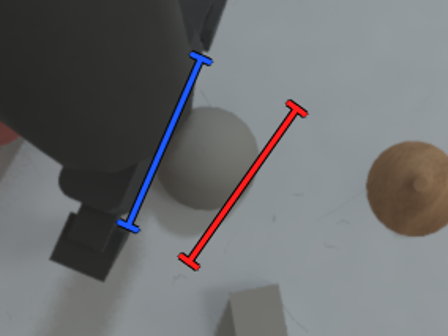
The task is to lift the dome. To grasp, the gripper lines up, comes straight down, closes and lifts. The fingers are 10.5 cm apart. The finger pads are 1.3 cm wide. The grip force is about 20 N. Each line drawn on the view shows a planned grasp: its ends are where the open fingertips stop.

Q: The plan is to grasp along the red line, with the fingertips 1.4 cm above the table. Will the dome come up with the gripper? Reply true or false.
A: false
